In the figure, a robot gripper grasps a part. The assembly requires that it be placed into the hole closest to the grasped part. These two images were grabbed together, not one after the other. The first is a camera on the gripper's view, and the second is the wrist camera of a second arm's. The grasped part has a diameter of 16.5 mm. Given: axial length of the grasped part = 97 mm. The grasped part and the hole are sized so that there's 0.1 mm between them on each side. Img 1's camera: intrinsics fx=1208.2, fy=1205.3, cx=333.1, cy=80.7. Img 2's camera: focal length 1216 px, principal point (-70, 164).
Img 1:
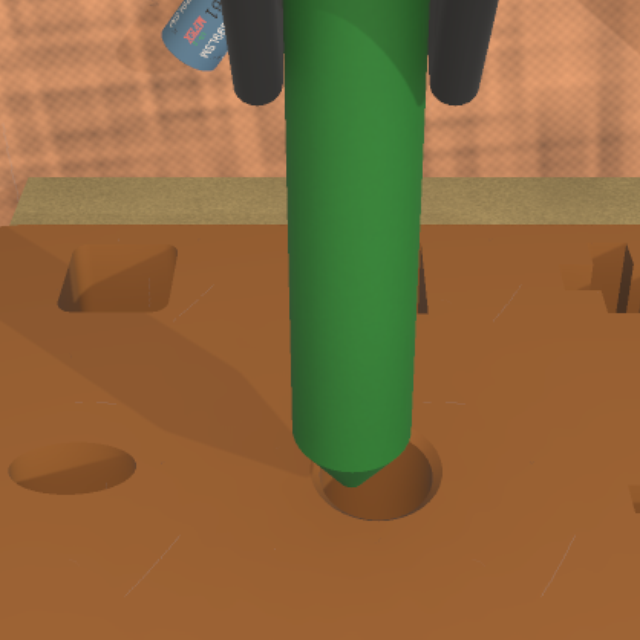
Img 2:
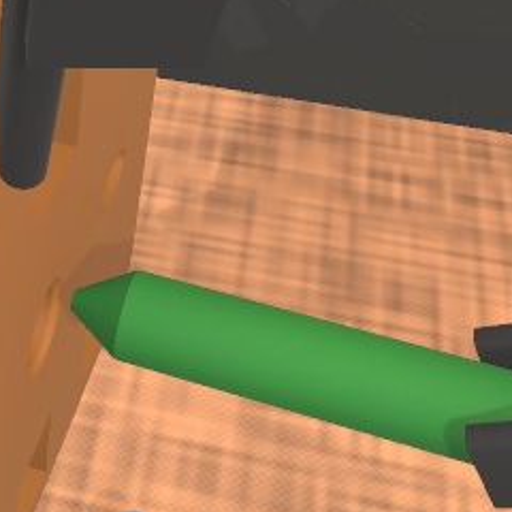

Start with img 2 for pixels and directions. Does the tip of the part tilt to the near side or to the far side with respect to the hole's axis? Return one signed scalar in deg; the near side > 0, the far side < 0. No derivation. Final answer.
0

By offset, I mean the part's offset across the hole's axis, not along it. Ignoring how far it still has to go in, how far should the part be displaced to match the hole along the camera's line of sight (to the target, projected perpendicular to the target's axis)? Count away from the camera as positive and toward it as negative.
+1.3 mm

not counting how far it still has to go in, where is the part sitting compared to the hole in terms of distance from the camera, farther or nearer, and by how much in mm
nearer, 1.3 mm
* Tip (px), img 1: (351, 477)
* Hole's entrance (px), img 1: (376, 467)
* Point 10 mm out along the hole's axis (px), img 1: (377, 418)
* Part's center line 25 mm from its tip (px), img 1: (352, 342)
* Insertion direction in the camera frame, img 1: [0.00, 0.87, 0.49]
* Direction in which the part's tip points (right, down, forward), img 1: [0.00, 0.87, 0.49]
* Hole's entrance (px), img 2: (45, 328)
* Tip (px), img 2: (73, 299)
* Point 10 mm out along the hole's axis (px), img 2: (98, 343)
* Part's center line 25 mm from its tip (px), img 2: (211, 338)
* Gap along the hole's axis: 3.8 mm
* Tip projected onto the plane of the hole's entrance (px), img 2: (53, 293)
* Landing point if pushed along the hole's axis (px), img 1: (351, 496)
